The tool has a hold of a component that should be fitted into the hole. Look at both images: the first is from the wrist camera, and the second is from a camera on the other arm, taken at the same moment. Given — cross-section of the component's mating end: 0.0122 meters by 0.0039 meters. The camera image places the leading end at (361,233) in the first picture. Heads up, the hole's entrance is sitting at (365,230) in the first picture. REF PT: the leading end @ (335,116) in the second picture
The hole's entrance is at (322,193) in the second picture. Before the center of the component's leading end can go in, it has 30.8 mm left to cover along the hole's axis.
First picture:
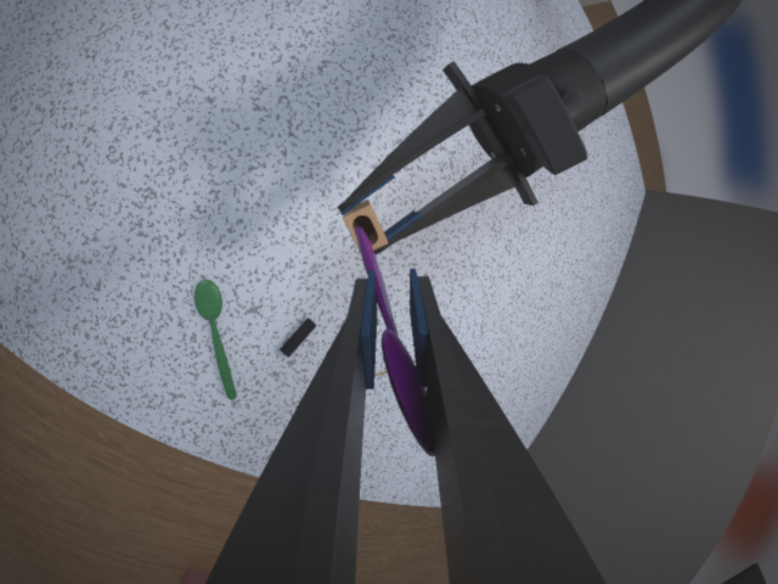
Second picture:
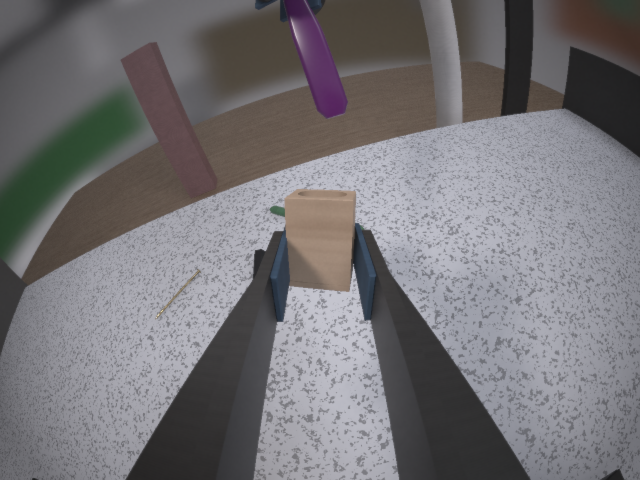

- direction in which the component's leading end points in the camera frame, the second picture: [0.30, 0.91, 0.30]
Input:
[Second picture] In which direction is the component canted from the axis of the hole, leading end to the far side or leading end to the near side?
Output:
near side
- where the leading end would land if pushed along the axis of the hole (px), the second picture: (335,194)
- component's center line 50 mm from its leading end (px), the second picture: (297,8)
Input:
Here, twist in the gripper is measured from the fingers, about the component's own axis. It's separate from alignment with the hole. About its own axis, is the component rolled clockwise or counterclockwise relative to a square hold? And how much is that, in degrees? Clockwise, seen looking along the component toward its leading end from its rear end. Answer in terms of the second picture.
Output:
counterclockwise, 25°
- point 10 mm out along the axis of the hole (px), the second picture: (322,169)
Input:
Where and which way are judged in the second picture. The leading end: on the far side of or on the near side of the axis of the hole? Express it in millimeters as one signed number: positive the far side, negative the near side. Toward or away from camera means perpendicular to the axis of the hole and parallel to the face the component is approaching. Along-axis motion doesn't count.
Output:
-1
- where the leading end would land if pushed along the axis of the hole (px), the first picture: (361,223)
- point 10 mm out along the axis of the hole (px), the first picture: (365,234)
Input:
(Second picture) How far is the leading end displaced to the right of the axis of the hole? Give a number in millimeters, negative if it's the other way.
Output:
5
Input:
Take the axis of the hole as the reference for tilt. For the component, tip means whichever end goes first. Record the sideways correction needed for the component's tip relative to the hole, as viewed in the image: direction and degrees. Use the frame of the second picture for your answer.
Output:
Left, 17°
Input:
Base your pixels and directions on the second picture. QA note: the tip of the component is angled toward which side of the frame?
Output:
Right
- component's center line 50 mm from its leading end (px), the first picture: (379,292)
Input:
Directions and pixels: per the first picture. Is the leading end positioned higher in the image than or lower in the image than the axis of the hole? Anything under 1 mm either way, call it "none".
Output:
higher
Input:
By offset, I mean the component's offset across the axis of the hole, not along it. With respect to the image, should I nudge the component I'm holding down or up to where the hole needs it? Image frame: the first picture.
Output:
down
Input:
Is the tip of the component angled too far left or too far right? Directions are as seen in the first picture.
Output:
Too far left
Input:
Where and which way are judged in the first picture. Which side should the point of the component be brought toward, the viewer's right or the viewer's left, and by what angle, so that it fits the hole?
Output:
The viewer's right, 8°
